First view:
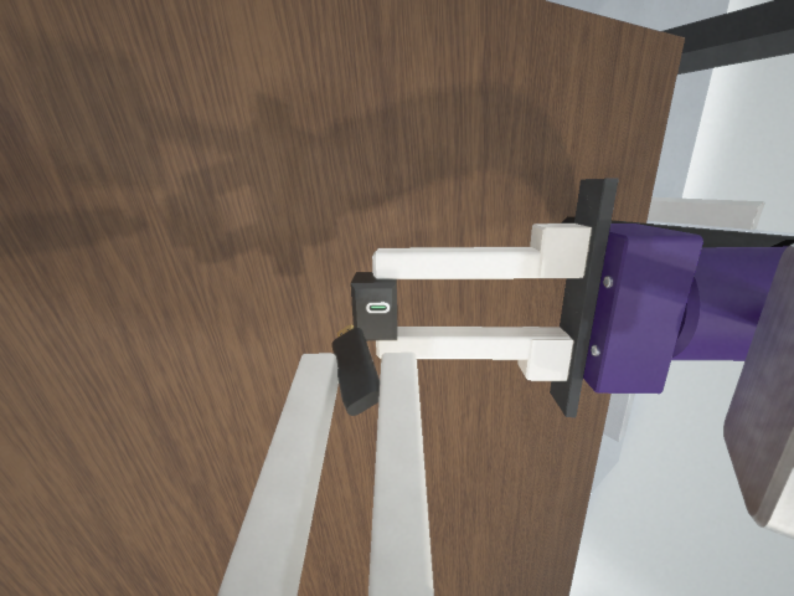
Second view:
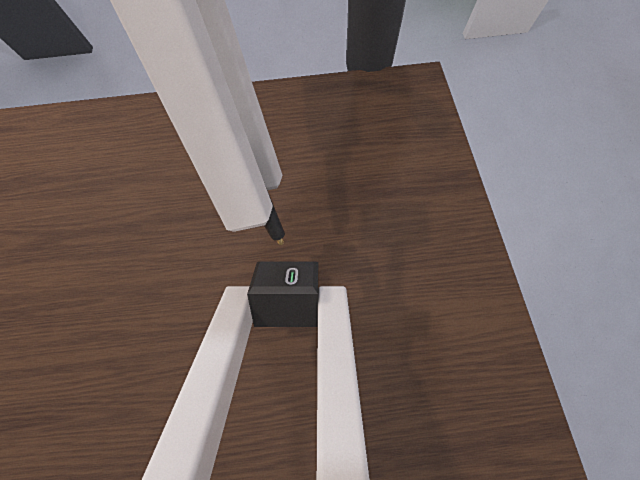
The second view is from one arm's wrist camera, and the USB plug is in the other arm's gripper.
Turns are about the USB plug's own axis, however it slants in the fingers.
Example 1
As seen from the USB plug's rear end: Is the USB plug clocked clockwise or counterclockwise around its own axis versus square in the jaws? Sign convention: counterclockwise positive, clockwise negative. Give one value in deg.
+26

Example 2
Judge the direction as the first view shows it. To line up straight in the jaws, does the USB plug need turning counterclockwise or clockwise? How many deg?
Clockwise, 26 deg
